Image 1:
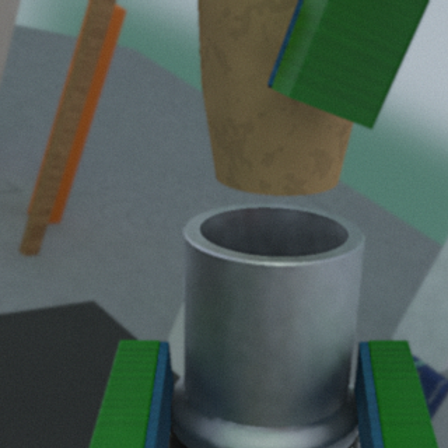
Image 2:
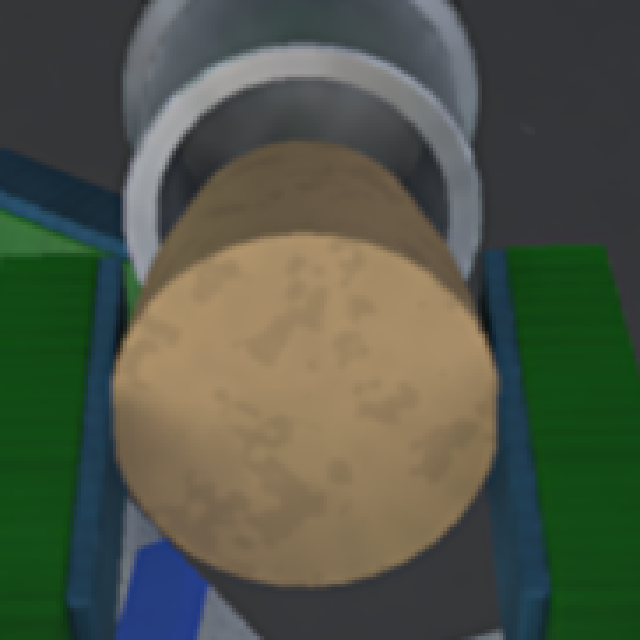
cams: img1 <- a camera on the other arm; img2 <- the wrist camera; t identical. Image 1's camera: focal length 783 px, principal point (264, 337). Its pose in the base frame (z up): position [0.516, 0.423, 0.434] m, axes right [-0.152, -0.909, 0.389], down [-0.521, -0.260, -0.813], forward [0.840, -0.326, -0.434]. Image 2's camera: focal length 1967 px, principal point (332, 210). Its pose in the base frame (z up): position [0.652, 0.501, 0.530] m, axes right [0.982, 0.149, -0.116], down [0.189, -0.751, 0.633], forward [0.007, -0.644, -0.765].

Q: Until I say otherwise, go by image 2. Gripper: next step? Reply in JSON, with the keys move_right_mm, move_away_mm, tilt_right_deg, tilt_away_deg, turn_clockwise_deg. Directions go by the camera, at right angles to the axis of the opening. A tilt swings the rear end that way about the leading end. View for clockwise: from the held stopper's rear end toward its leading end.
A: {"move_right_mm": 0.0, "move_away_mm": 0.0, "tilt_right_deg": 0, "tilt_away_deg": 0, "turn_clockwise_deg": 0}
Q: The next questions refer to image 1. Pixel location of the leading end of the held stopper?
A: (276, 177)
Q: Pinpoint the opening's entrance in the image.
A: (274, 230)
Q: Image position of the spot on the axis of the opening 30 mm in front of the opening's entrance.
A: (282, 64)
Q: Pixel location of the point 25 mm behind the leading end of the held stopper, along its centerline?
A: (283, 33)
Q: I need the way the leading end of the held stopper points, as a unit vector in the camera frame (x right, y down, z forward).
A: [-0.04, 0.89, 0.45]
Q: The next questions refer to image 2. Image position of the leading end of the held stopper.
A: (303, 257)
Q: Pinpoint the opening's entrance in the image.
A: (303, 218)
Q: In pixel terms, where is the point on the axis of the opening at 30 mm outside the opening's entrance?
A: (305, 348)
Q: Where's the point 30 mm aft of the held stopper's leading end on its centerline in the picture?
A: (305, 402)
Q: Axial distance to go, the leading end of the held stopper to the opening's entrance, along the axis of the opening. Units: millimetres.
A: 10.1 mm
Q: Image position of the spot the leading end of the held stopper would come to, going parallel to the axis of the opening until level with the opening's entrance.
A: (302, 218)
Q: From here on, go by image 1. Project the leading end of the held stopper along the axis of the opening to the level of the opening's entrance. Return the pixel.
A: (274, 230)
